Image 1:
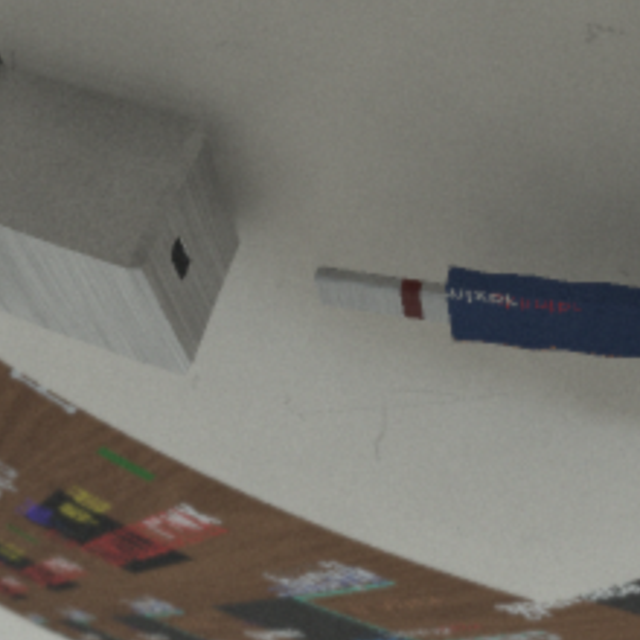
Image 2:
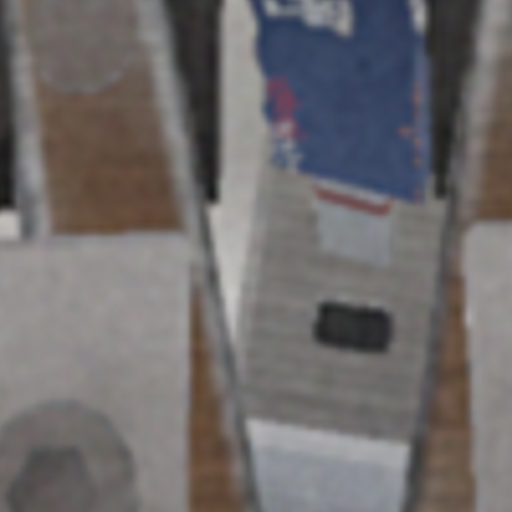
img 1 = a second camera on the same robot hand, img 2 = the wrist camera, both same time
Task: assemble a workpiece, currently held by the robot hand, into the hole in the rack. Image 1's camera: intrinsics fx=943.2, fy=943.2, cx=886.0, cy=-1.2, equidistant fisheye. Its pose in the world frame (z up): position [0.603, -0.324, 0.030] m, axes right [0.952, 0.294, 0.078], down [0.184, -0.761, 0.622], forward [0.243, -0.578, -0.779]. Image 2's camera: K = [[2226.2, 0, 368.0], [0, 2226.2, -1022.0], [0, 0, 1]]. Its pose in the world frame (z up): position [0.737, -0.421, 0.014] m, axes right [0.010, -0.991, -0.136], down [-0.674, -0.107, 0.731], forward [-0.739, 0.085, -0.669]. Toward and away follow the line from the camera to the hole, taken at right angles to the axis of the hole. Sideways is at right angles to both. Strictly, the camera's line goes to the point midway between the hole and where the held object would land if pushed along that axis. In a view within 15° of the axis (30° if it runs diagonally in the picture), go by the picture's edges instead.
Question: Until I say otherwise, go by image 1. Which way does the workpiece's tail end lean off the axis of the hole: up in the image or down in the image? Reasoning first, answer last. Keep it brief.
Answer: Leading end at [319, 285]
30 mm back along its center line: [579, 318]
If it were straight, that would be at [577, 337]
The difference has a component of 19.2 px up in the image
At about 8.92 px/mm, that's 19.2 / 8.92 = 2.2 mm
Its tail end leans asin(2.2 / 30) = 4° that way, so its leading end points down in the image
Final answer: Up

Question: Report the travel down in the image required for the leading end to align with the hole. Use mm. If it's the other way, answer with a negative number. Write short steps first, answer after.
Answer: Leading end at [319, 285], hole at [180, 259]
Gap along the axis ≈ 17.6 mm
Pushed straight in, it lands at [185, 249]
Its miss has a component of 10.7 px up in the image
Scale that way ≈ 8.64 px/mm
Offset = 10.7 / 8.64 = 1.2 mm
Final answer: 1.2

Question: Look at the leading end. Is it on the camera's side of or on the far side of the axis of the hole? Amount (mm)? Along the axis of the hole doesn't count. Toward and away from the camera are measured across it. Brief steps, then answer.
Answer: Leading end at [319, 285], hole at [180, 259]
Gap along the axis ≈ 17.6 mm
Pushed straight in, it lands at [185, 249]
Its miss has a component of 2.8 px away from the camera
Scale that way ≈ 3.51 px/mm
Offset = 2.8 / 3.51 = 0.8 mm
Final answer: Far side, 0.8 mm
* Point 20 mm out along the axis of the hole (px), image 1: [336, 300]
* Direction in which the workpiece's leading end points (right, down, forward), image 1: [-0.96, -0.12, -0.26]
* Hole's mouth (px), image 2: [353, 326]
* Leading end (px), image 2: [358, 241]
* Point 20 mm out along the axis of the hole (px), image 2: [354, 257]
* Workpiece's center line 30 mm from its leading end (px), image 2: [345, 69]
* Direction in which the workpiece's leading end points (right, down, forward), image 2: [0.02, 0.72, 0.69]
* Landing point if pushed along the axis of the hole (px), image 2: [357, 303]

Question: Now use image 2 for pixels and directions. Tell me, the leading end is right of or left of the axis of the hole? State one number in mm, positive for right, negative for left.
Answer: 0.3

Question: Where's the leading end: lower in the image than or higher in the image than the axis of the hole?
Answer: Higher

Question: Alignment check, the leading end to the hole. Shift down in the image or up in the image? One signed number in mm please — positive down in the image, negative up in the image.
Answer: 1.4
